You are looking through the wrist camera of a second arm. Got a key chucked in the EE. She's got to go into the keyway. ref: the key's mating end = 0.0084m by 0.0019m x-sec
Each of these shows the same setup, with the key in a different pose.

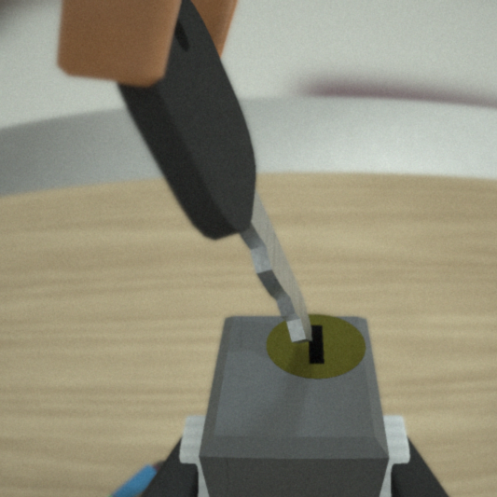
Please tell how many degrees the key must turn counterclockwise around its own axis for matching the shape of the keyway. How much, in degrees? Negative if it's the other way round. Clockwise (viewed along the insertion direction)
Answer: 0

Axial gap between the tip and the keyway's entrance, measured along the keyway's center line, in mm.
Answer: 2 mm

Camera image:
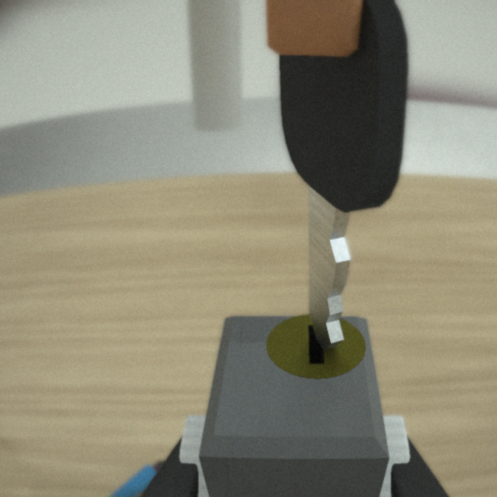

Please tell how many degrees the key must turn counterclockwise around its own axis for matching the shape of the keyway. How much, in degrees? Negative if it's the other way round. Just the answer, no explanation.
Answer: -22

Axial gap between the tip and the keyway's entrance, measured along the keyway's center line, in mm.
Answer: 0 mm

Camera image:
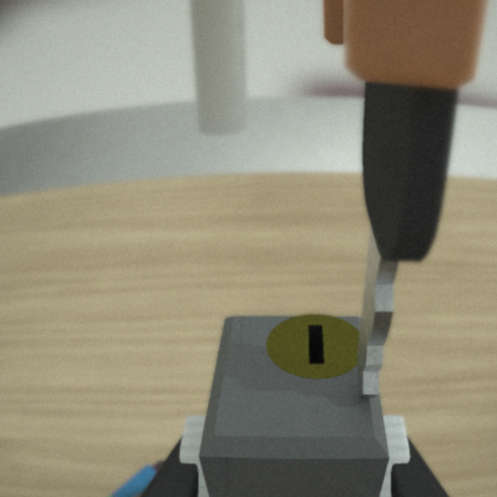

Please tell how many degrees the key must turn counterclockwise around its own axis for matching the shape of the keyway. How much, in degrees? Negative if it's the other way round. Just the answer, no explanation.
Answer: 0

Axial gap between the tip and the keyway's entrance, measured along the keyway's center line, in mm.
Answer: 0 mm
